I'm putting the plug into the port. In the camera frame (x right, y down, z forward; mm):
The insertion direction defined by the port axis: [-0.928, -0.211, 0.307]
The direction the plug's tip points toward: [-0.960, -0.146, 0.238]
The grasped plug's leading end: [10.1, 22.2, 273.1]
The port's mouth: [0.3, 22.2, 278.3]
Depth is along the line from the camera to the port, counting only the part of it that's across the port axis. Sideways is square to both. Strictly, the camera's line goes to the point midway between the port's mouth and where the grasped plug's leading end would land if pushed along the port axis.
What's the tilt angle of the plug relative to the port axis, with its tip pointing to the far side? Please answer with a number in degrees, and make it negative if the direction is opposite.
-3.7
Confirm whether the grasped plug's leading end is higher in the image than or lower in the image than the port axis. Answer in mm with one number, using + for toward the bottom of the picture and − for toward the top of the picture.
-2.0
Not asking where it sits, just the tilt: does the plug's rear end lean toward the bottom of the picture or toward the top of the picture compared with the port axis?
up
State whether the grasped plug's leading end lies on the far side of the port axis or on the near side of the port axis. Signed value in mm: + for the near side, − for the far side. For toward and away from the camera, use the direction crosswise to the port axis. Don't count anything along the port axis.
2.2
